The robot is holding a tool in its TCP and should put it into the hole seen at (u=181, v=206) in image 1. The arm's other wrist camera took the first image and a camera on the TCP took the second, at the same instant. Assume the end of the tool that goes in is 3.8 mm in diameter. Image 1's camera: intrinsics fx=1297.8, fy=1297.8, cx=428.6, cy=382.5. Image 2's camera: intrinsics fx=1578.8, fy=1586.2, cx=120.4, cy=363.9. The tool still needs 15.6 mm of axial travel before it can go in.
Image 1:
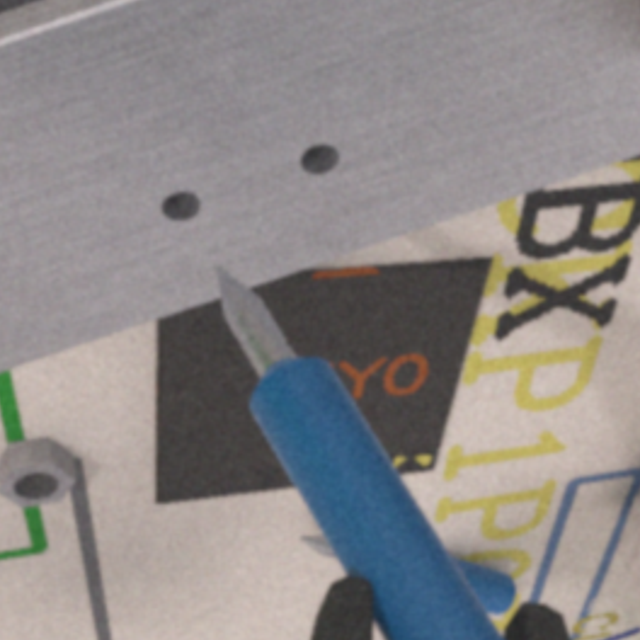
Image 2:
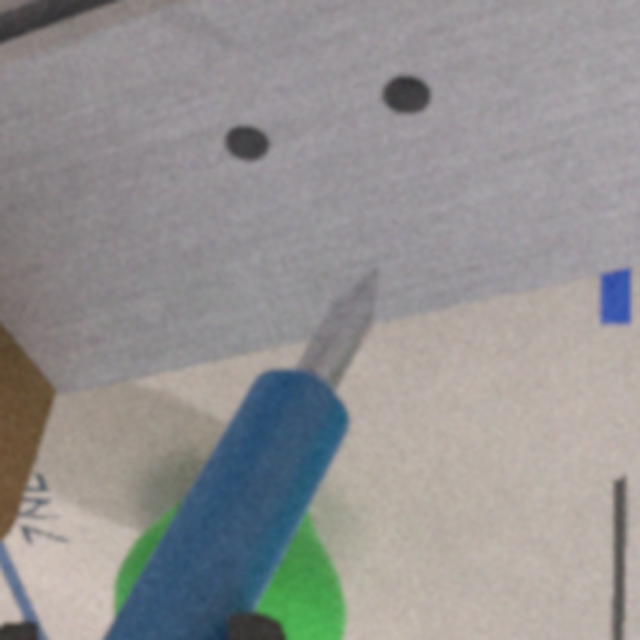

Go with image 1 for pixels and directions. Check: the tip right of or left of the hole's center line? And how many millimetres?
Right, 2.3 mm
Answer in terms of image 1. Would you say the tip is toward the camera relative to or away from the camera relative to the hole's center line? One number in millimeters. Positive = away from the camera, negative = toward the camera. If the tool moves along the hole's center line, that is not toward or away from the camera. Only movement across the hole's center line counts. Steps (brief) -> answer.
Image 1: tip at [218, 267], hole at [181, 206]
Image 2: tip at [376, 270], hole at [406, 95]
Let g be the gap along the axis, d the offset away from image 1's camera, and s the offset to the right in image 1
s ≈ 2.3 mm
In image 1 it looks 6.5 mm out along the axis: 0.69 g + 0.73 d - 0.01 s = 6.5
In image 2 it looks 14.6 mm out along the axis: 0.63 g - 0.73 d + 0.25 s = 14.6
Solving: g = 15.6 mm, d = -5.8 mm
So: -5.8
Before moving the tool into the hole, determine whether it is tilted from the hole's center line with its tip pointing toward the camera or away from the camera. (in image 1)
Toward
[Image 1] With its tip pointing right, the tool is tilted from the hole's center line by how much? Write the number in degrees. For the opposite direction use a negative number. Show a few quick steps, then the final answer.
Tip at [218, 267]
30 mm back along its center line: [361, 503]
If it were straight, that would be at [275, 520]
The difference has a component of 88.2 px right
At about 11.73 px/mm, that's 88.2 / 11.73 = 7.5 mm
Its back end leans asin(7.5 / 30) = 14° that way, so its tip points left
So: -14
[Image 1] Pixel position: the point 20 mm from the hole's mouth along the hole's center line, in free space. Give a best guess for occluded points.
[210, 344]
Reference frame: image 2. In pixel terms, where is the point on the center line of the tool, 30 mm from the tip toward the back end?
[226, 539]
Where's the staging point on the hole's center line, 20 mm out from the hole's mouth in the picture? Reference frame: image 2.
[382, 256]
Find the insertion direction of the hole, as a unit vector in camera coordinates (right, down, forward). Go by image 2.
[0.21, -0.74, 0.63]
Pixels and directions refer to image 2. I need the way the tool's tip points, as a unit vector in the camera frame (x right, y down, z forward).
[0.46, -0.69, 0.56]
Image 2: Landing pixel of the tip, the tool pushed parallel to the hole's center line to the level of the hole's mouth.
[394, 148]
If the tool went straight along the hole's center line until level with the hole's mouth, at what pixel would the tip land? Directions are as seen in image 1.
[194, 162]
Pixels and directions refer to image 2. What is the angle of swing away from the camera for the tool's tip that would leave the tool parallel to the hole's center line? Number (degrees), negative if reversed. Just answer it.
1
